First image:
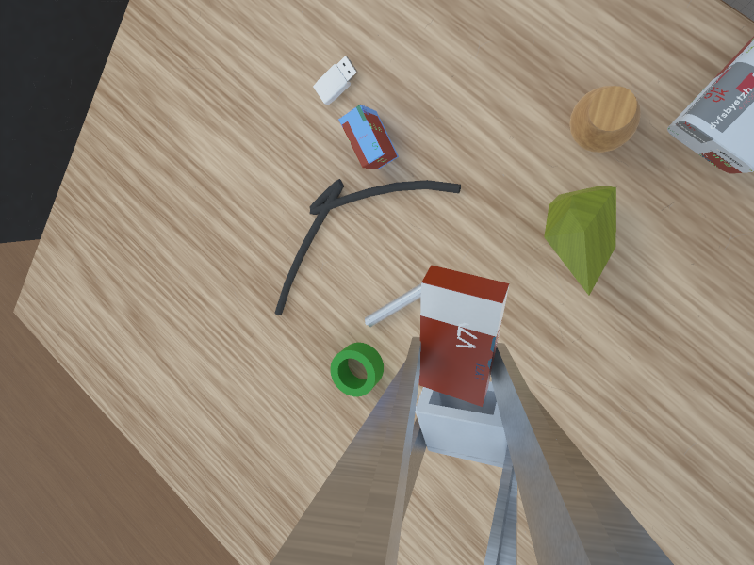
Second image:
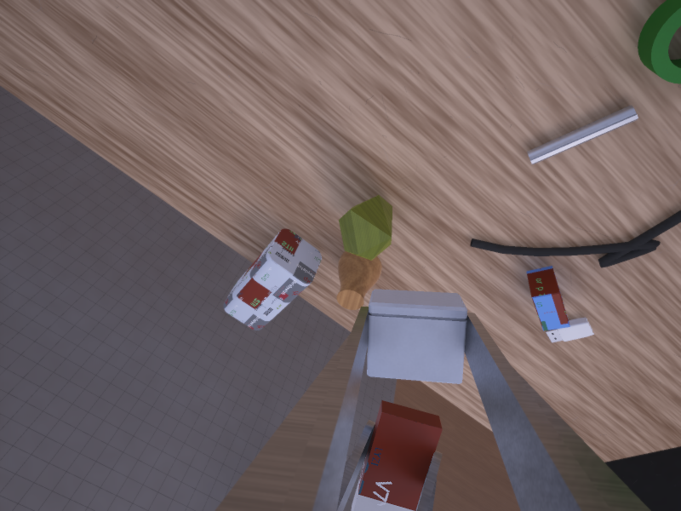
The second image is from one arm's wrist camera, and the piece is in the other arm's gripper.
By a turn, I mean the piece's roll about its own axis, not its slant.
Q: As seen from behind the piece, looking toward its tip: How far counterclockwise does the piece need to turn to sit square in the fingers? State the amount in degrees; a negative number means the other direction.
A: 16
